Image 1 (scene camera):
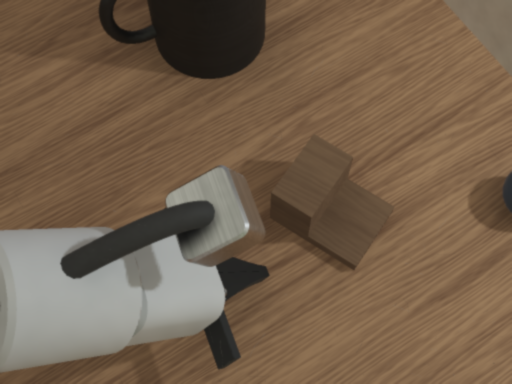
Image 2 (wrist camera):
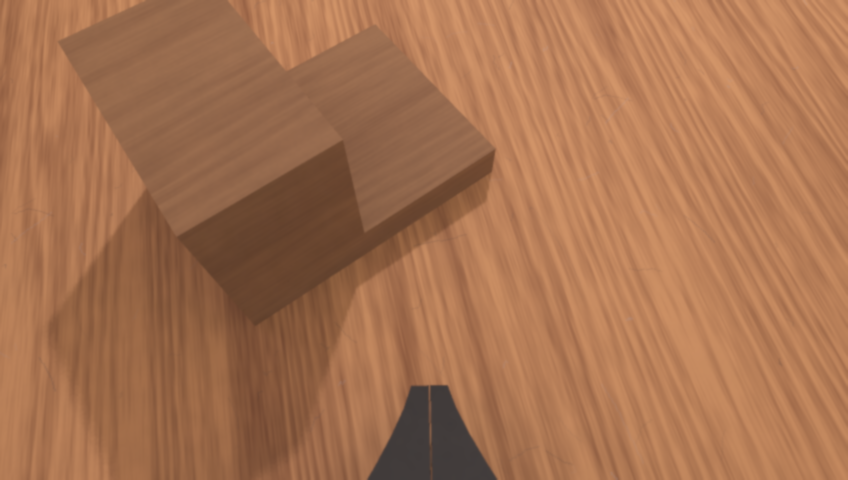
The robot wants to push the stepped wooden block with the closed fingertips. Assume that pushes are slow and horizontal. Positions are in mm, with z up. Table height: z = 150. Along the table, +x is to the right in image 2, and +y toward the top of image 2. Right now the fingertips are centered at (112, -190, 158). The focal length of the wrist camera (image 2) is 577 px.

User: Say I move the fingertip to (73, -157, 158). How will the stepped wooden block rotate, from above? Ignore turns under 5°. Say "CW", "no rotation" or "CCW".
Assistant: CW

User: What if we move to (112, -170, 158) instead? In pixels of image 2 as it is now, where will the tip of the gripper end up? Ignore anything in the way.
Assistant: (429, 306)

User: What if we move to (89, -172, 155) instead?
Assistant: (325, 318)

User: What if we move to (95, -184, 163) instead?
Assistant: (344, 363)

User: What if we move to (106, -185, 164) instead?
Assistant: (396, 369)
